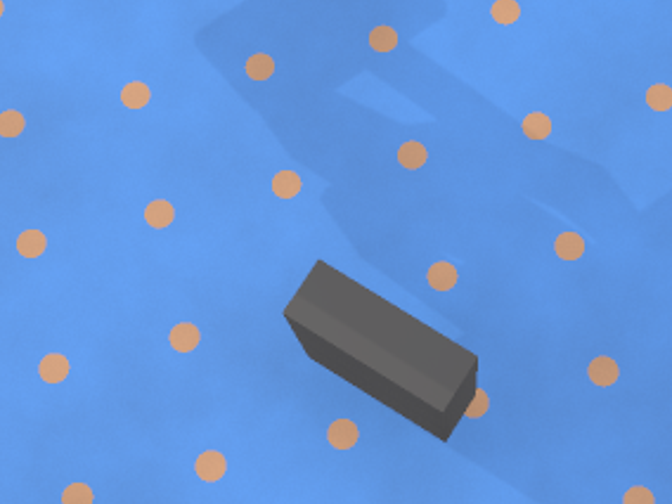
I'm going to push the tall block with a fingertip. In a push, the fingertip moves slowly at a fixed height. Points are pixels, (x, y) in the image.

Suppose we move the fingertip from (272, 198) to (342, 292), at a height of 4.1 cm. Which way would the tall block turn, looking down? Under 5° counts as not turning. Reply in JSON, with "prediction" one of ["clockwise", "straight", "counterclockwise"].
{"prediction": "straight"}
